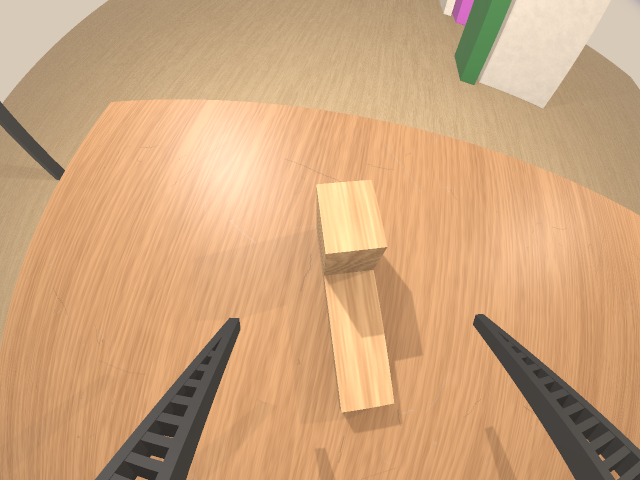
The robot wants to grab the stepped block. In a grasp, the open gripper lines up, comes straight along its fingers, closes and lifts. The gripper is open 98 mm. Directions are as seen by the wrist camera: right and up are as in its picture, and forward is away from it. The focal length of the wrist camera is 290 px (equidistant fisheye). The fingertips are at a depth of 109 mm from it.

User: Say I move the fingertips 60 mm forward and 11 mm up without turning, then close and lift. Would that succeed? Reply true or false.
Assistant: true

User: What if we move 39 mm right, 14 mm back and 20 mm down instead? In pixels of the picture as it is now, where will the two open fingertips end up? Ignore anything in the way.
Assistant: (340, 387) and (550, 358)

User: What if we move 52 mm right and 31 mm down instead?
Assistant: (367, 391) and (545, 363)

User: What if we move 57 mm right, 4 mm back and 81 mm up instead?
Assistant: (384, 118) and (563, 148)

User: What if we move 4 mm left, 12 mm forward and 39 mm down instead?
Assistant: (243, 393) and (444, 388)

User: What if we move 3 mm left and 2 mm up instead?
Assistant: (233, 319) and (469, 316)

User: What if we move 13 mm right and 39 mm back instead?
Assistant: (248, 366) and (556, 342)

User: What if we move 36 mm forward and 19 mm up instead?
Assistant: (257, 268) and (443, 268)
